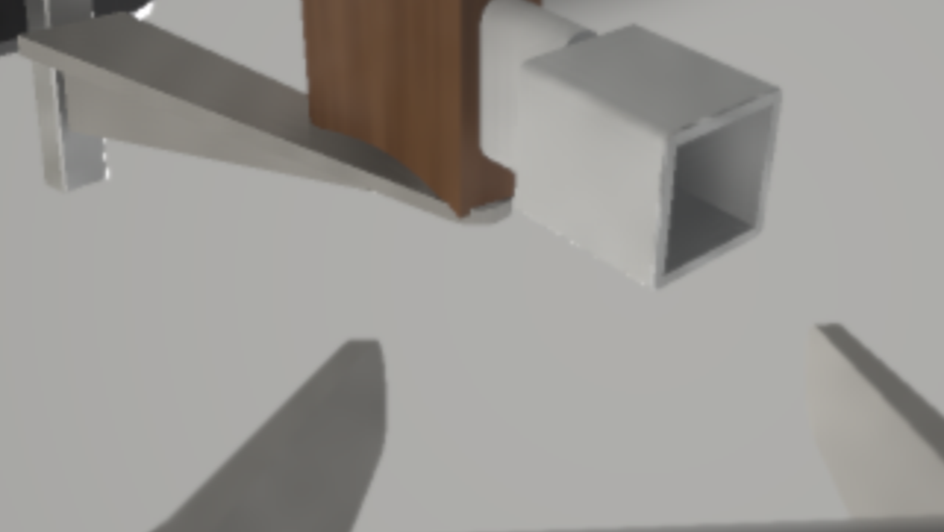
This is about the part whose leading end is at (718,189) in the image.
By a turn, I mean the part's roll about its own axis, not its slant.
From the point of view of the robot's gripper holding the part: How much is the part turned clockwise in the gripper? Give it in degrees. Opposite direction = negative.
5
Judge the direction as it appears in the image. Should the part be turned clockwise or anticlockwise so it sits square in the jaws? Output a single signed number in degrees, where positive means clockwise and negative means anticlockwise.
5
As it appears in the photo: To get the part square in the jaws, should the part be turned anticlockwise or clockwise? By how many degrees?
clockwise, 5°
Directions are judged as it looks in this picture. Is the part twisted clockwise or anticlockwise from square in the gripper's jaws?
anticlockwise
